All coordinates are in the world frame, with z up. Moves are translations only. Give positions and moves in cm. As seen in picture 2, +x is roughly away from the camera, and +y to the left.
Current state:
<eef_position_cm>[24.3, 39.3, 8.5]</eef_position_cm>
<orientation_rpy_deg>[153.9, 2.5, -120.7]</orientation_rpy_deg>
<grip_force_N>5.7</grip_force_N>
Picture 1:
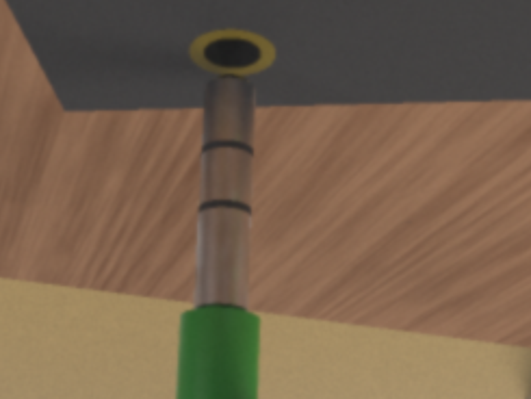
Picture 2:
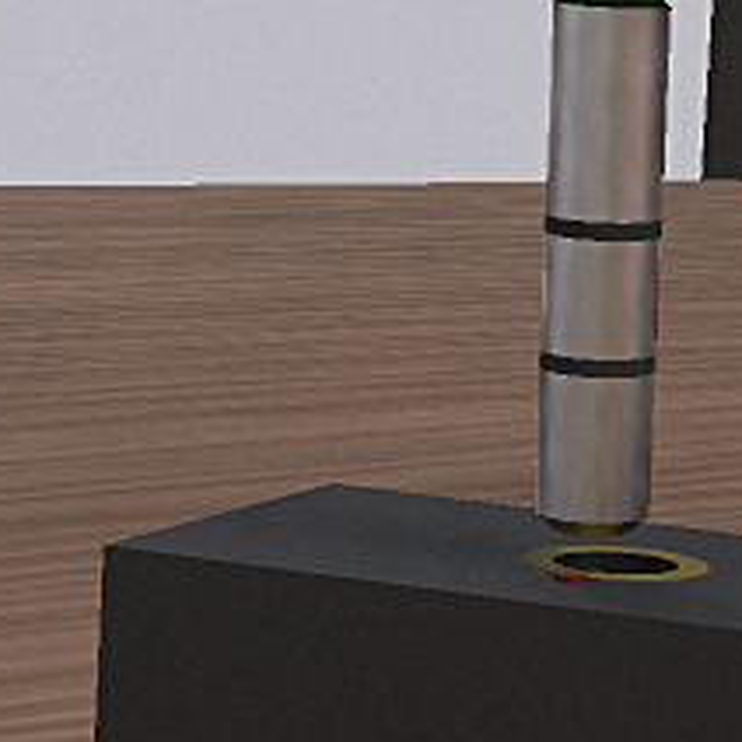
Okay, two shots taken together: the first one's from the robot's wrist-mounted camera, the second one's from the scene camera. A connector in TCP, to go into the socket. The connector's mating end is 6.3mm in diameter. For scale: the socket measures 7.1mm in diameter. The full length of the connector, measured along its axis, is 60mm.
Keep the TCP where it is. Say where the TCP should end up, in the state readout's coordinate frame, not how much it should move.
[24.3, 39.3, 8.5]
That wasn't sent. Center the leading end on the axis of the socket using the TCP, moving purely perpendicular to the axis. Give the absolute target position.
[24.5, 39.1, 8.5]
